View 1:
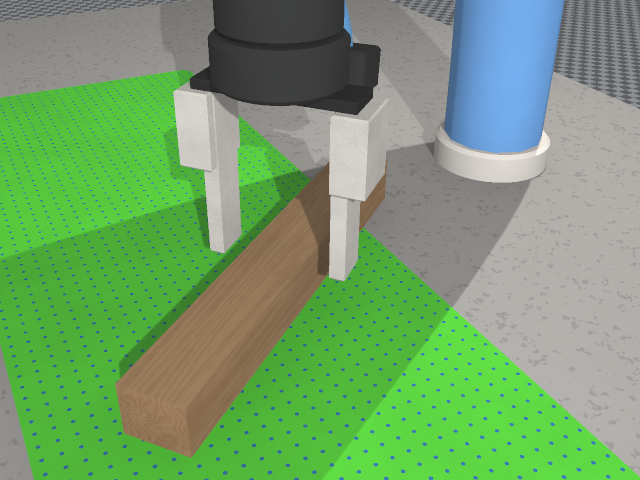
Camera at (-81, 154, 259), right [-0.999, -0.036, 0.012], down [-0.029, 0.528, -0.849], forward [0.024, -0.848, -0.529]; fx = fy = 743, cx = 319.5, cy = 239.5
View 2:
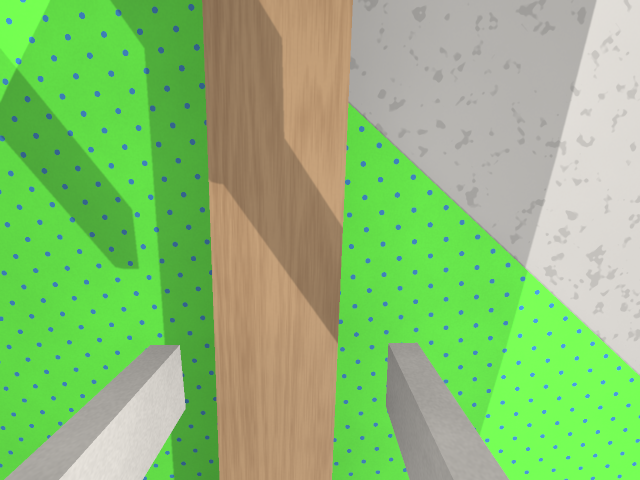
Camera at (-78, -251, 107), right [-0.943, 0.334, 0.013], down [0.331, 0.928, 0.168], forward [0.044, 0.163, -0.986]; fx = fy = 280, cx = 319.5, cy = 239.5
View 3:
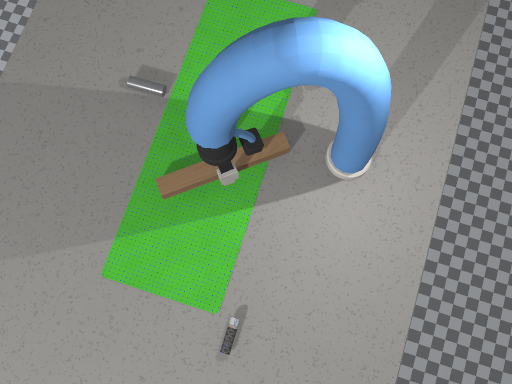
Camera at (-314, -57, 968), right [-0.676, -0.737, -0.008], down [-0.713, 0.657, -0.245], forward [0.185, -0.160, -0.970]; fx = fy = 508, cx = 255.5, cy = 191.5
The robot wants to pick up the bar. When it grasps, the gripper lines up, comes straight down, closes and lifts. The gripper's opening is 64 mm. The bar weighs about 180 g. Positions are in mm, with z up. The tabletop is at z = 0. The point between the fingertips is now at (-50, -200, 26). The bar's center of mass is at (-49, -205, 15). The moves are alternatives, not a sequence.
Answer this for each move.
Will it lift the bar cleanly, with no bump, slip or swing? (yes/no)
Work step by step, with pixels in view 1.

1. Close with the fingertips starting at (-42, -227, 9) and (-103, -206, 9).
Open fingertips: (275, 256) and (374, 279)
Their height above the table: 9 mm
Way in: a finger hits the bar at (277, 218).
Answer: no

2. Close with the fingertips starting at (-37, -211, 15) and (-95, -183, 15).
Open fingertips: (263, 262) and (361, 293)
Their height above the table: 15 mm
Way in: a finger hits the bar at (268, 232).
Answer: no

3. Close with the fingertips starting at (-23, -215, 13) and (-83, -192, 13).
Open fingertips: (240, 259) and (340, 285)
Their height above the table: 13 mm
Way in: clear.
The fingers overlap it by 17 mm from their tips.
Width at the pads: 35 mm
Once gripped, the pads press on it head-on.
Weight: about 180 g
Center of mass: (282, 268), 1 mm horizontally from the middle of where it's gripped
The pads can hold that.
Answer: yes

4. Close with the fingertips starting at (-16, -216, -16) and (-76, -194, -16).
Open fingertips: (231, 298) and (327, 322)
Their height above the table: -16 mm
Way in: a finger hits the table at (325, 311).
Answer: no
